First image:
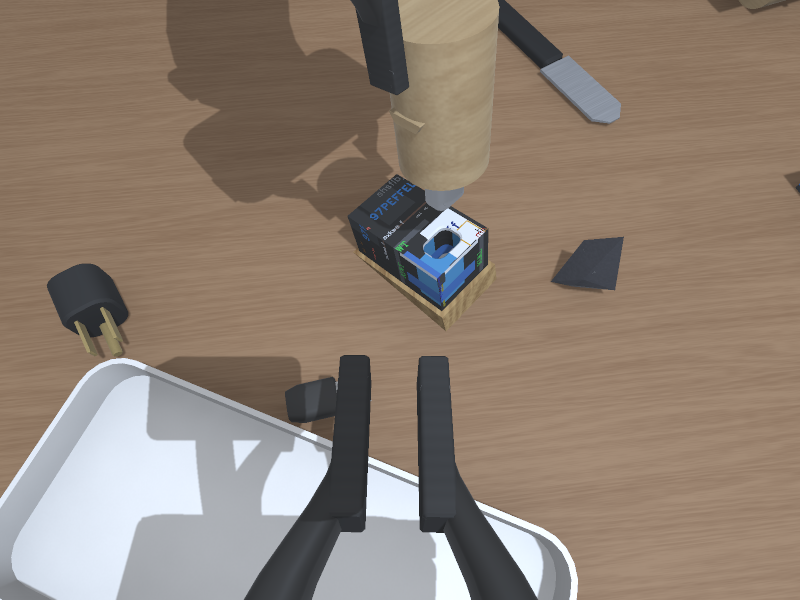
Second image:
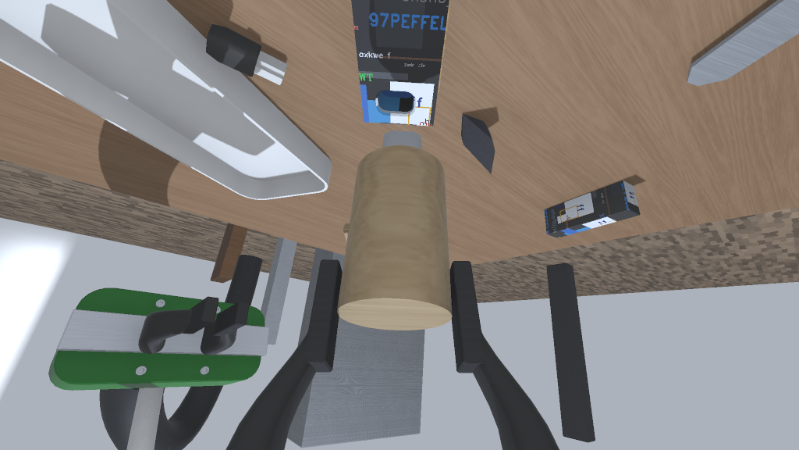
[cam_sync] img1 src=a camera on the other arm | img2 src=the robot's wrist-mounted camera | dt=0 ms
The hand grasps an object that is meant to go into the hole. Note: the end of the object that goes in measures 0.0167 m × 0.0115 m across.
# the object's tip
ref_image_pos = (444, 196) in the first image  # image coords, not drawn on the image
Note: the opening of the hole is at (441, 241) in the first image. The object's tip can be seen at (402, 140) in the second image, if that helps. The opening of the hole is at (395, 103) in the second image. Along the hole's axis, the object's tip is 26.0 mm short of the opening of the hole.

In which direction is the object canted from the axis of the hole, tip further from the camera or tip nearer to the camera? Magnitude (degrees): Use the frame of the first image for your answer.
Nearer, 1 deg
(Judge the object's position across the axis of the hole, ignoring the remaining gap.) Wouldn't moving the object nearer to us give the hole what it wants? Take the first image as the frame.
Yes
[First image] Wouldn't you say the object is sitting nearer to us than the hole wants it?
No
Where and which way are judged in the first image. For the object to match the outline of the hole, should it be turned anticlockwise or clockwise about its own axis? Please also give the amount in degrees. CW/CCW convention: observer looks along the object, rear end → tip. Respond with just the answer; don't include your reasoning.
0 deg
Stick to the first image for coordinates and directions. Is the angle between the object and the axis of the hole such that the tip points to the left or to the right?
Left
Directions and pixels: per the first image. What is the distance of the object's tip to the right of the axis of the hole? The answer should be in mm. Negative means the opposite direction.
3.5
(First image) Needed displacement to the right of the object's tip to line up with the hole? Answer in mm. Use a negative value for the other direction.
-3.5
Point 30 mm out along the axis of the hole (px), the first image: (436, 197)
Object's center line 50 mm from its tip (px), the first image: (441, 94)
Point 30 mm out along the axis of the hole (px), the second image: (389, 146)
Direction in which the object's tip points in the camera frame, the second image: [0.04, -0.85, 0.53]
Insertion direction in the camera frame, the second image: [0.08, -0.84, 0.53]
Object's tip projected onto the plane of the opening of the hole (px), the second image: (406, 103)
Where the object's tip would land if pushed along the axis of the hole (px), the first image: (448, 234)
